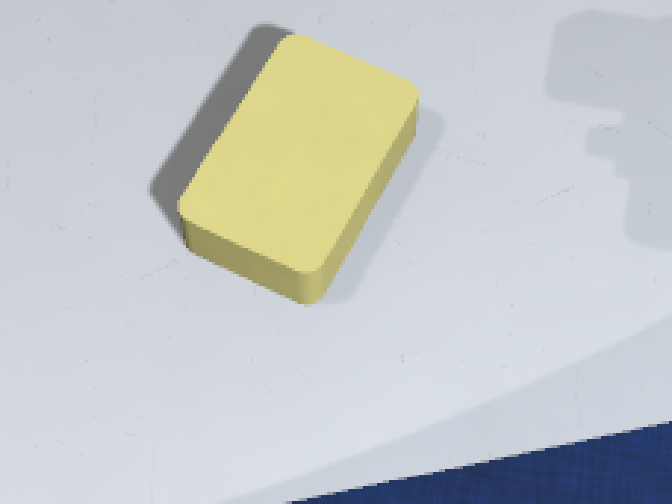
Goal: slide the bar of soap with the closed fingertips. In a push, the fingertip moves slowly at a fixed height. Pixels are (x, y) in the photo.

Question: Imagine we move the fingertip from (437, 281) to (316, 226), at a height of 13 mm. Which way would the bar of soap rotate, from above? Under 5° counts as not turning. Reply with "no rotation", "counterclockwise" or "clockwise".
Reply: clockwise
